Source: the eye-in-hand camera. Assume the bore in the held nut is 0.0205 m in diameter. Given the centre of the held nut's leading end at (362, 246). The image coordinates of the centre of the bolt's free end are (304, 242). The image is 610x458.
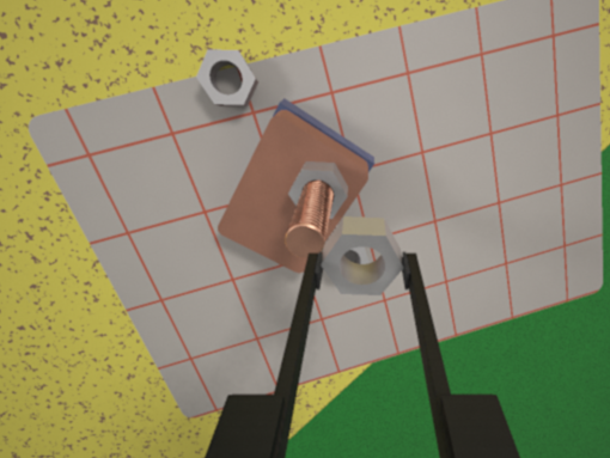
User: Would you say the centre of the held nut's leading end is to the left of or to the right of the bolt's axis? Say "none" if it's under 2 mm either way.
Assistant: right
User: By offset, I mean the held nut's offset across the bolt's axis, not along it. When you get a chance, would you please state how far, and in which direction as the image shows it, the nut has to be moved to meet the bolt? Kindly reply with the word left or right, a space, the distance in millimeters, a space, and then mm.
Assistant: left 28 mm
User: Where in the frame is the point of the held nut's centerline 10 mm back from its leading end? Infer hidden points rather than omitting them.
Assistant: (362, 257)
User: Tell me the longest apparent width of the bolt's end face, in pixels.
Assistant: 38
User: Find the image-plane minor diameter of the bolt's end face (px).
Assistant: 32
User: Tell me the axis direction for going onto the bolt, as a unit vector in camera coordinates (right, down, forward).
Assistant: [0.00, -0.52, 0.85]
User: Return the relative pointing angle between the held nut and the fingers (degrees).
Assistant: 0
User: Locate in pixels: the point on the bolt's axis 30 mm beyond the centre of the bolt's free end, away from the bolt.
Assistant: (294, 279)
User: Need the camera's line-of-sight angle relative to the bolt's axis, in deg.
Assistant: 32
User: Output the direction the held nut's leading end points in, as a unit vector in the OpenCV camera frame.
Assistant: [0.00, -0.52, 0.85]
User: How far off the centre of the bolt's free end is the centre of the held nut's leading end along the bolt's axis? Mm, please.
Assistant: 1 mm
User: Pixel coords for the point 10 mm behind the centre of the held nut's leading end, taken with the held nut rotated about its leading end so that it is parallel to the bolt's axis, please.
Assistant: (362, 257)
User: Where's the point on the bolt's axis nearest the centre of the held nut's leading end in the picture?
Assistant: (304, 243)
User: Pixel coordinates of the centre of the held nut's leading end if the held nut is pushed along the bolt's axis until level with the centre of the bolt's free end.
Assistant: (362, 245)
